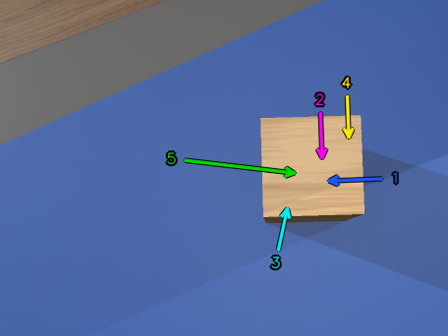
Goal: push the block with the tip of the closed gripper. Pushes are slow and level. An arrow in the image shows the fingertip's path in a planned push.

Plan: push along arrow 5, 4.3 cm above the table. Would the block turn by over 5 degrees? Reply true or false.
false
